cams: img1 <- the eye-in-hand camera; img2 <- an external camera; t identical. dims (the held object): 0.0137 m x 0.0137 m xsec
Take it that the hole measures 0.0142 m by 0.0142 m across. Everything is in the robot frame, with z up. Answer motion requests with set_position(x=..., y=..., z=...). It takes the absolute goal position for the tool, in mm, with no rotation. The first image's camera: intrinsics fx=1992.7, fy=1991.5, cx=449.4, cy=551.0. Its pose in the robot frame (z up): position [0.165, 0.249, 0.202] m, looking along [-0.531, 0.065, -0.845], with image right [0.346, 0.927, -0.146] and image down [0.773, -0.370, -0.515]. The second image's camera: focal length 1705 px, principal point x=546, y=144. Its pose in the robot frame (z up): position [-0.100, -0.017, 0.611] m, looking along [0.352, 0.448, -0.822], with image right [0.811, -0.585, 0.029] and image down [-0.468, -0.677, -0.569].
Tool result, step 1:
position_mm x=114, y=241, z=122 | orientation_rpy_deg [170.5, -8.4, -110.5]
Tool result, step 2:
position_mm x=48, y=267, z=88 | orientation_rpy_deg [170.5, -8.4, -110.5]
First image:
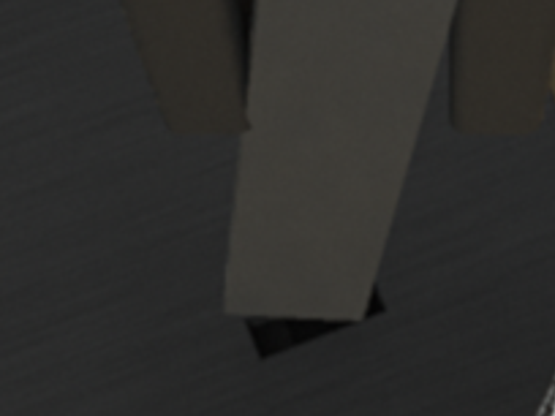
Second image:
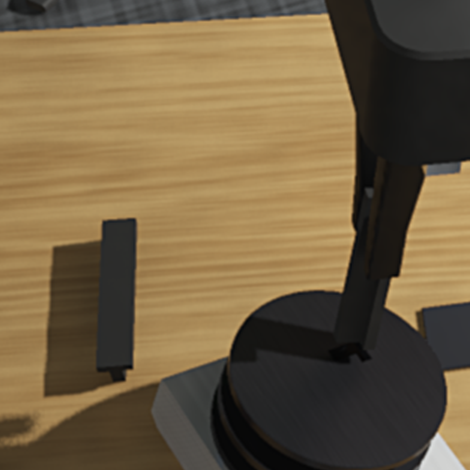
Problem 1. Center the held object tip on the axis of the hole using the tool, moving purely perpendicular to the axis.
set_position(x=48, y=267, z=88)
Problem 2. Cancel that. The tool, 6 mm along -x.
set_position(x=42, y=267, z=88)
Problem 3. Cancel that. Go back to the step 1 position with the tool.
set_position(x=114, y=241, z=122)
